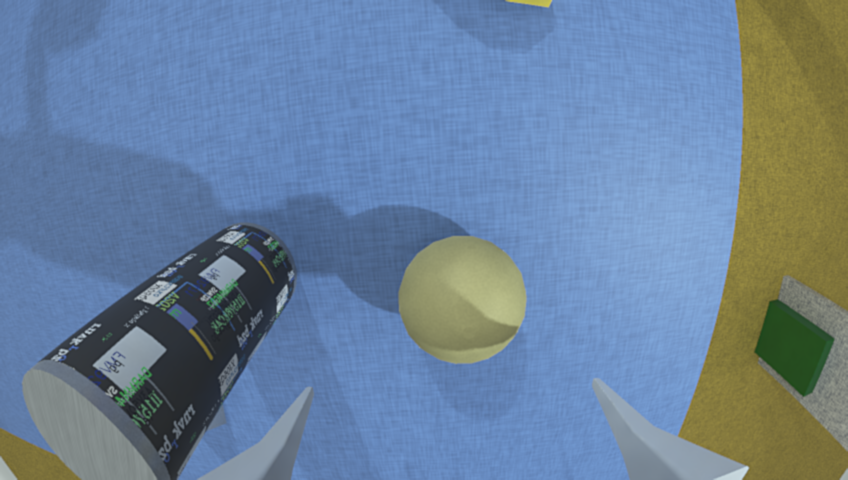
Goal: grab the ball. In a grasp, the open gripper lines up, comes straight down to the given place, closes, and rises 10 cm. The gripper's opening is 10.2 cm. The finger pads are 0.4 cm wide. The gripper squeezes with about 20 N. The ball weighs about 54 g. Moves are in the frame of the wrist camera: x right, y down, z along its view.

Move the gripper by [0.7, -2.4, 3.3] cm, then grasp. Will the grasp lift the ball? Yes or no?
Yes
